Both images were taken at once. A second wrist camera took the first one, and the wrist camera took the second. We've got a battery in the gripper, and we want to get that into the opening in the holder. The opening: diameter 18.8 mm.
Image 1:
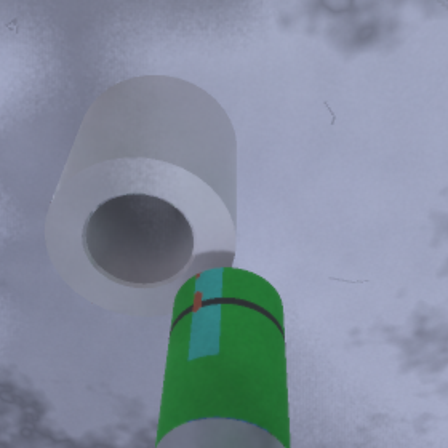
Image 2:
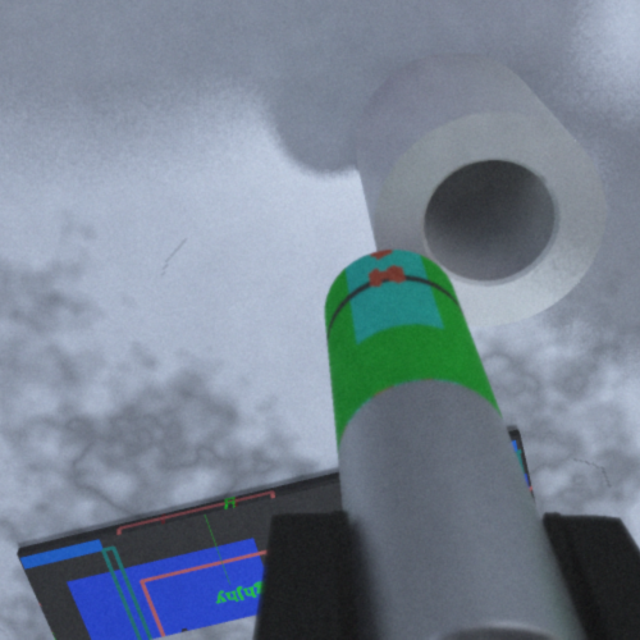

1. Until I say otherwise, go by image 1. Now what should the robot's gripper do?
Move the battery 16.1 mm left and 6.7 mm towards the camera. Then guide it straight in.

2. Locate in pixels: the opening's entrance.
(139, 242)

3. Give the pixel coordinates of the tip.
(227, 309)

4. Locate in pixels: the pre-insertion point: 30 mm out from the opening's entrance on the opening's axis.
(115, 363)

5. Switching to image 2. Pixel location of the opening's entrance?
(490, 223)

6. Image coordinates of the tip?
(390, 309)

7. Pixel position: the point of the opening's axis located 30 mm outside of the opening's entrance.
(544, 330)

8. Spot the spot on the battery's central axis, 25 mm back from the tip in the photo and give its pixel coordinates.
(414, 414)

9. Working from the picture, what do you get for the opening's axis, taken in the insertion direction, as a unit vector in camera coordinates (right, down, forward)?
[-0.04, -0.33, 0.94]

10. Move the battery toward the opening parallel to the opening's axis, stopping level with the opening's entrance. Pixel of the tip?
(385, 284)

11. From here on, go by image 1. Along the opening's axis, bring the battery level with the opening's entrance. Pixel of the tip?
(228, 283)

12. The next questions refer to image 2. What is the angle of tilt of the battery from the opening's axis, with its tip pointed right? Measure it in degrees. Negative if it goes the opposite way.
0
